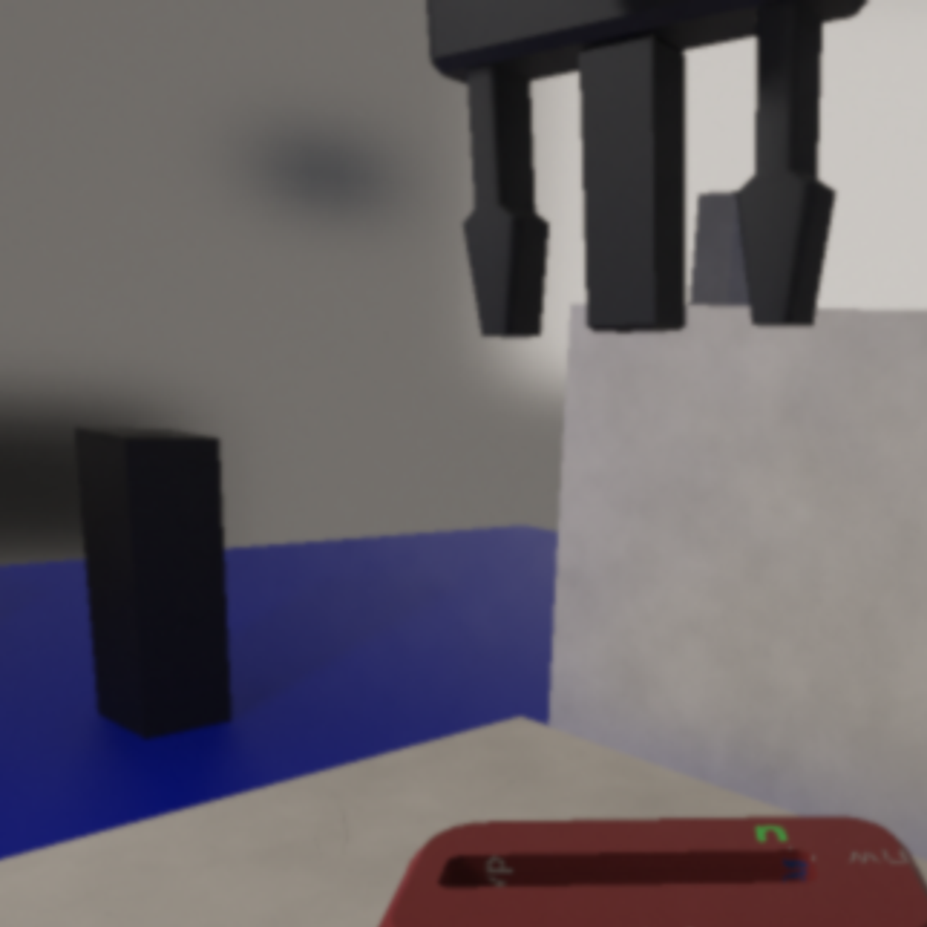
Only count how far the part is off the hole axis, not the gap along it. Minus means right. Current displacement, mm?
-2.2 mm
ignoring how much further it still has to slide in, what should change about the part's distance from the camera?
make it closer
